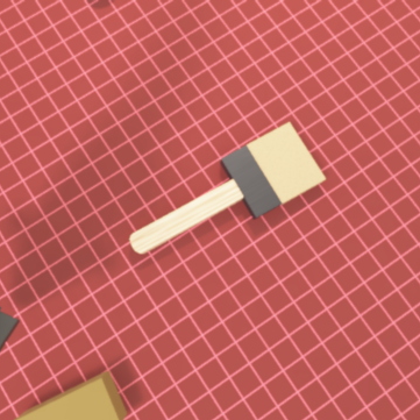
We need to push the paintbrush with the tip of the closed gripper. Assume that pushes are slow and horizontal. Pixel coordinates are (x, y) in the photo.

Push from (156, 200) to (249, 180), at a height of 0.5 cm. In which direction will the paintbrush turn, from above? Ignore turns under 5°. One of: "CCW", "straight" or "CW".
straight
